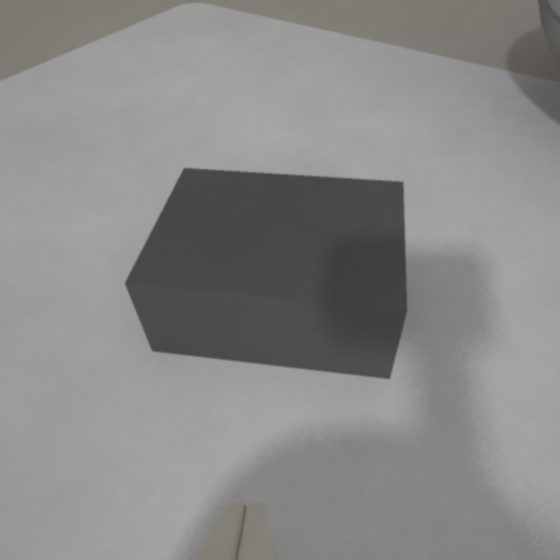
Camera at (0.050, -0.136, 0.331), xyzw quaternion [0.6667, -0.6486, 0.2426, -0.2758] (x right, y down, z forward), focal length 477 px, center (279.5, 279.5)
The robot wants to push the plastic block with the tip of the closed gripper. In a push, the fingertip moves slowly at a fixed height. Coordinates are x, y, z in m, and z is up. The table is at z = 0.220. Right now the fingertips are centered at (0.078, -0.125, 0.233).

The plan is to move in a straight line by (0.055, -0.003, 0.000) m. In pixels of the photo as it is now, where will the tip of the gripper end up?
(275, 305)

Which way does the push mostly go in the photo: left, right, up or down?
up

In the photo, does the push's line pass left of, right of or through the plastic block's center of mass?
Through it

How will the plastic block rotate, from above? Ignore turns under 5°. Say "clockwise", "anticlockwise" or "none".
none

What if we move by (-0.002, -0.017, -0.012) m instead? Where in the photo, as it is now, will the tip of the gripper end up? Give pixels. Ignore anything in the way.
(332, 555)

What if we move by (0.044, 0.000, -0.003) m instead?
(263, 345)
